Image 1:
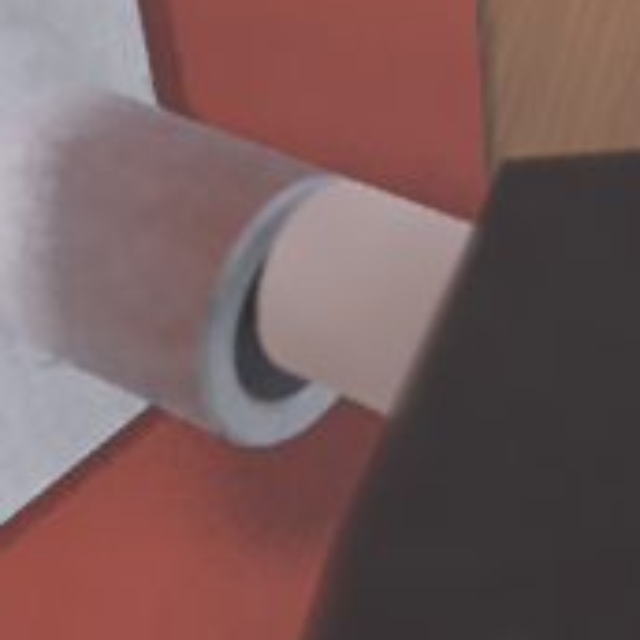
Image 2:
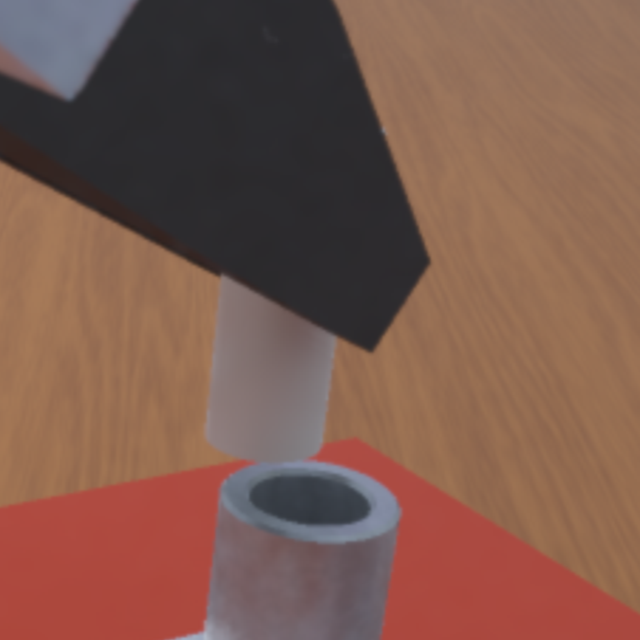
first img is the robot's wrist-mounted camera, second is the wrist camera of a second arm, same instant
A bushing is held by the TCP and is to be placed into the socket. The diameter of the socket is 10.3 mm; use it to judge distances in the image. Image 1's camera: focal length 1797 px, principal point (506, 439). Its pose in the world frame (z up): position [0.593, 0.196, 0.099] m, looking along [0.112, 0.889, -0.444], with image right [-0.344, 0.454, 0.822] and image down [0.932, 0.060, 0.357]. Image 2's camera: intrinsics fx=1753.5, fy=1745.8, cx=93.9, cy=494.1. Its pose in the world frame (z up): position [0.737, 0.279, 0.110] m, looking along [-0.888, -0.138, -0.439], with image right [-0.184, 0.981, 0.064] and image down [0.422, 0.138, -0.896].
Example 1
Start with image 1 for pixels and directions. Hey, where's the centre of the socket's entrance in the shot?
(303, 316)

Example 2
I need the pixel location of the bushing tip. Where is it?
(324, 277)

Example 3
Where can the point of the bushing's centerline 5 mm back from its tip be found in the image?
(403, 309)

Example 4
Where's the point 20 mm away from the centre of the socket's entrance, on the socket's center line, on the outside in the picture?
(620, 449)

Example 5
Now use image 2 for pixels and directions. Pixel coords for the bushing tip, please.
(263, 438)

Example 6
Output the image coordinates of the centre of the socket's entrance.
(310, 496)

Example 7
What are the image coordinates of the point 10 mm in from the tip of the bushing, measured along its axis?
(275, 329)

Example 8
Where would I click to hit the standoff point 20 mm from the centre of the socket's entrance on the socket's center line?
(339, 273)

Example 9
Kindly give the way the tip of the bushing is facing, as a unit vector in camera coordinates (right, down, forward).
[-0.06, 0.90, 0.44]

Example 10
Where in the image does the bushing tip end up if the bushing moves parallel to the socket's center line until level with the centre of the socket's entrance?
(258, 475)

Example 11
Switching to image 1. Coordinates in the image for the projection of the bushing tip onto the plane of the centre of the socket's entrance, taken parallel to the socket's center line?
(269, 255)

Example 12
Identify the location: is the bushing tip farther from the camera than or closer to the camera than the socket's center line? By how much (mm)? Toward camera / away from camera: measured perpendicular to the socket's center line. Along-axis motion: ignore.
closer, 5 mm

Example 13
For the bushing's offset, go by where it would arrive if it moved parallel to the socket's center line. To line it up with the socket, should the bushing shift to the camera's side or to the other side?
the other side
